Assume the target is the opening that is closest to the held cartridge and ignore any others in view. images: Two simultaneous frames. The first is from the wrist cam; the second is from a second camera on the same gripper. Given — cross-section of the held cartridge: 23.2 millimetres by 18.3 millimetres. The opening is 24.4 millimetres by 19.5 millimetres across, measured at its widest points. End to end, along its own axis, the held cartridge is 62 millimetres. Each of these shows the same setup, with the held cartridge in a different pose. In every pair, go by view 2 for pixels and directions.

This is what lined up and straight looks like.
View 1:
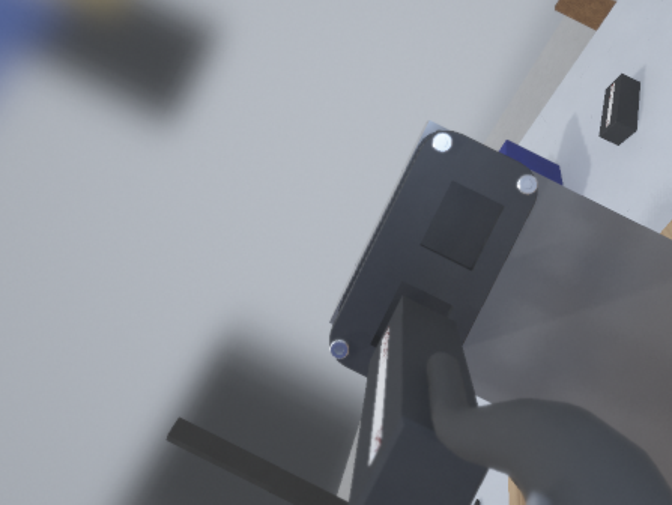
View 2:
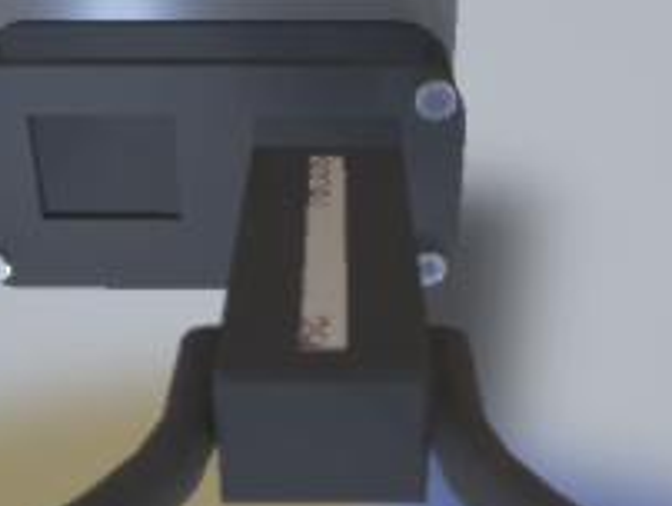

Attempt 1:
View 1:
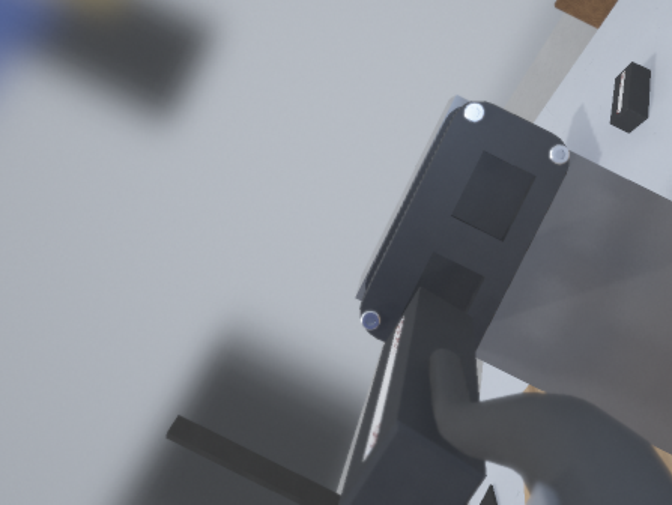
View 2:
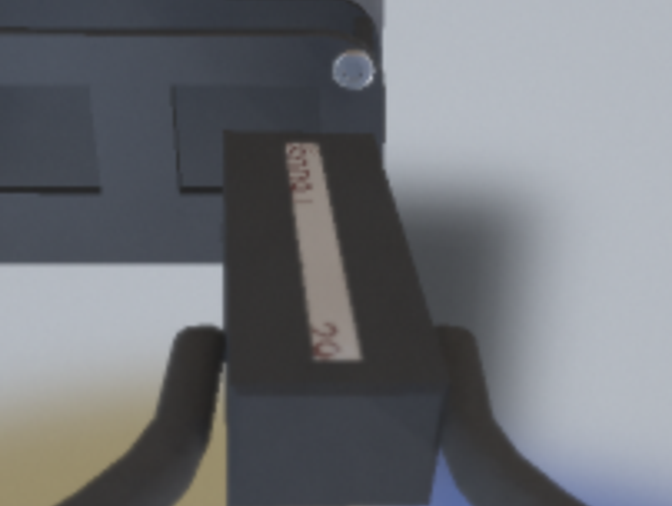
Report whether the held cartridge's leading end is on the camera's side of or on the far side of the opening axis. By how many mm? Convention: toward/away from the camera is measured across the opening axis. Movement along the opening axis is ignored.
Far side, 1.0 mm
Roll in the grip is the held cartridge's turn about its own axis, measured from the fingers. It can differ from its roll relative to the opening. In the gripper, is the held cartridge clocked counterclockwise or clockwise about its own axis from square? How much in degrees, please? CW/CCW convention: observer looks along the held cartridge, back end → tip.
Clockwise, 4°
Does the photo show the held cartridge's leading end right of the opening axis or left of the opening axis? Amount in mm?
Right, 8.7 mm
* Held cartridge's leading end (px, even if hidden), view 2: (295, 182)
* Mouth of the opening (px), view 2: (247, 141)

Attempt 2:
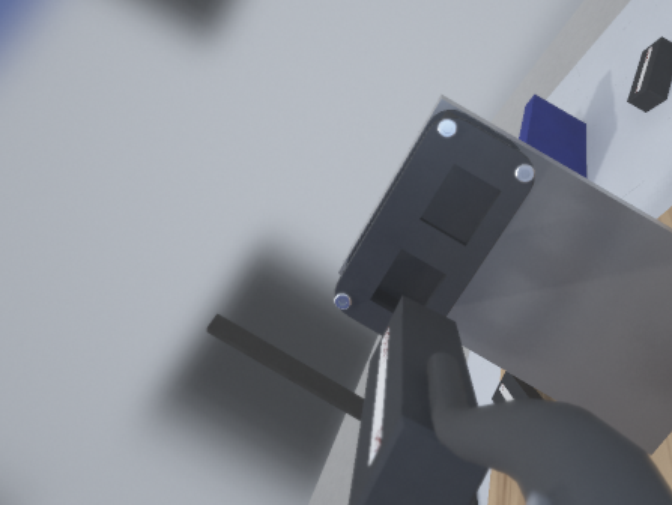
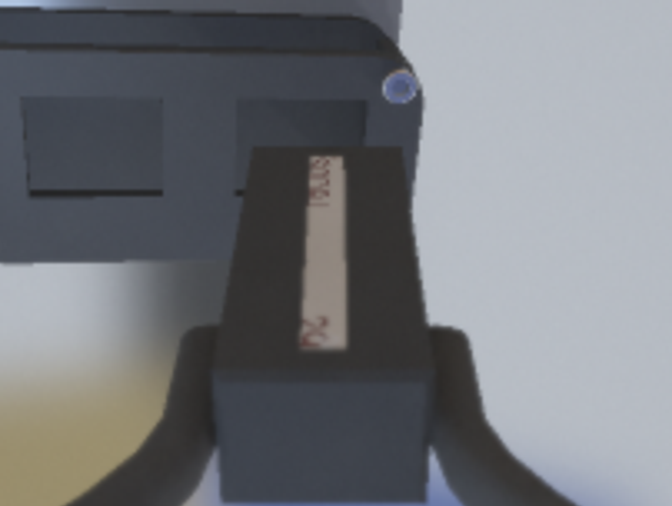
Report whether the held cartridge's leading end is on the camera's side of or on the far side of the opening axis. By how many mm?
Camera's side, 3.9 mm
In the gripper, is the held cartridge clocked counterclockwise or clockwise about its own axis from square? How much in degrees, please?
0°
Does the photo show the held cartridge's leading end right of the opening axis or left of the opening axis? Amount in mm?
Right, 1.5 mm
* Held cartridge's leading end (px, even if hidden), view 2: (327, 196)
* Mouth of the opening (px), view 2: (300, 148)

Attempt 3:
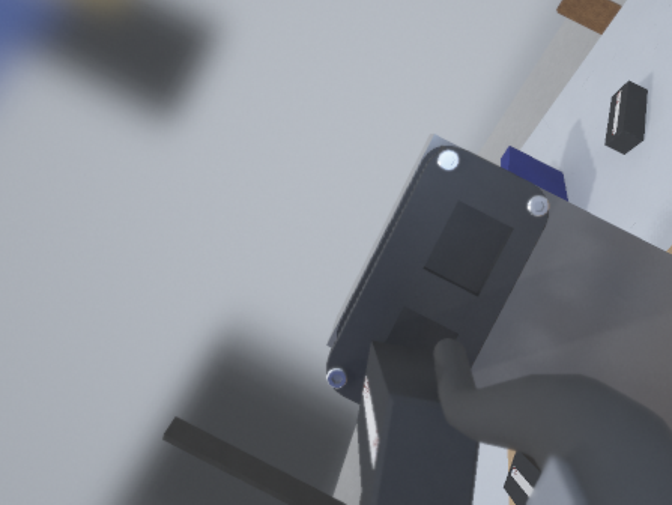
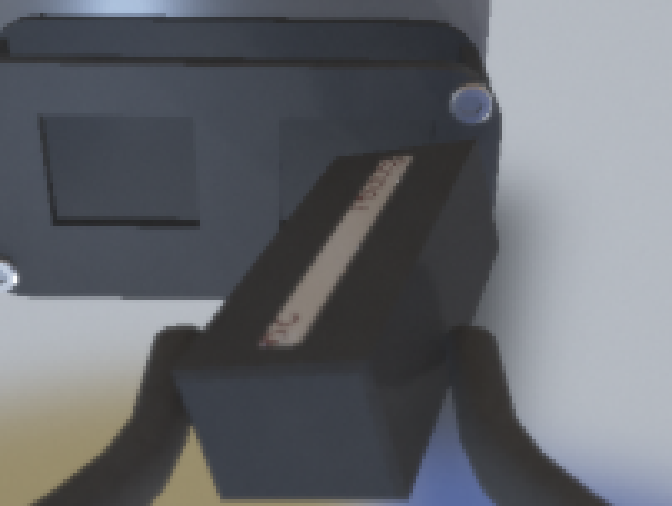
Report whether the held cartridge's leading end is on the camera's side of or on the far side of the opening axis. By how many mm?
Far side, 3.5 mm
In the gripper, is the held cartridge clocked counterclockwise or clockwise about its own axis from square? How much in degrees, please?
Counterclockwise, 15°
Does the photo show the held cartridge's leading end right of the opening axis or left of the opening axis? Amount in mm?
Right, 9.7 mm
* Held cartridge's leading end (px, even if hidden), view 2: (418, 199)
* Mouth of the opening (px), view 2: (355, 175)

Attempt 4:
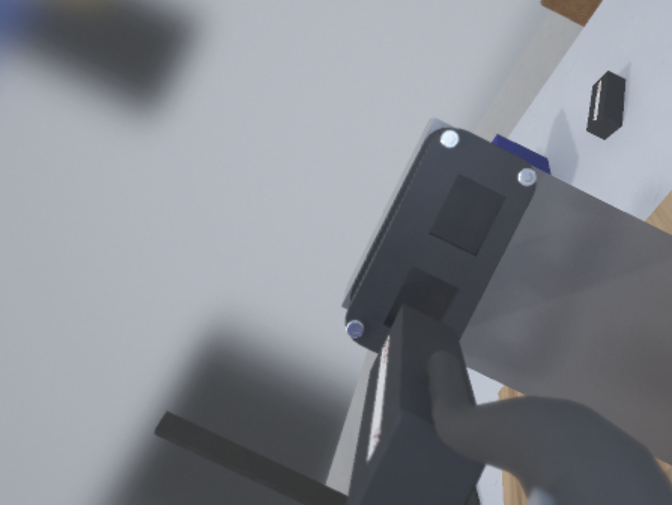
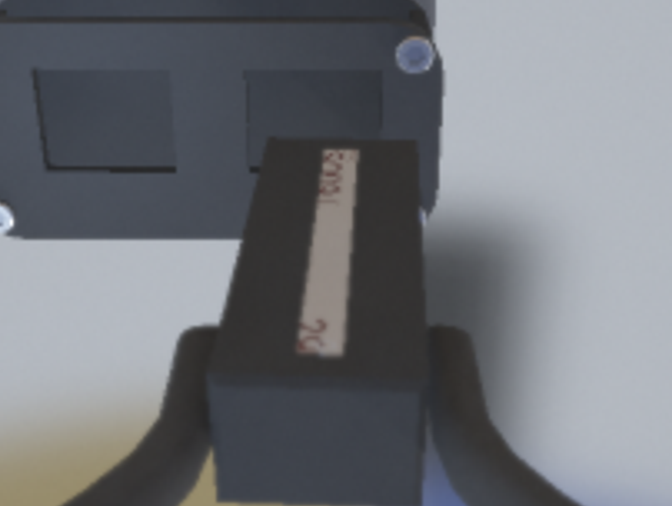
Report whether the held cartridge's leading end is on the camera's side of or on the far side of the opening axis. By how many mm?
Far side, 2.3 mm
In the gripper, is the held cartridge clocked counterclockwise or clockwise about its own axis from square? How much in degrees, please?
0°
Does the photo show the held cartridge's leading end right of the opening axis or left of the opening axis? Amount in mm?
Right, 5.0 mm
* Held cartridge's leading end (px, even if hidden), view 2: (342, 188)
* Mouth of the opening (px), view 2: (314, 122)
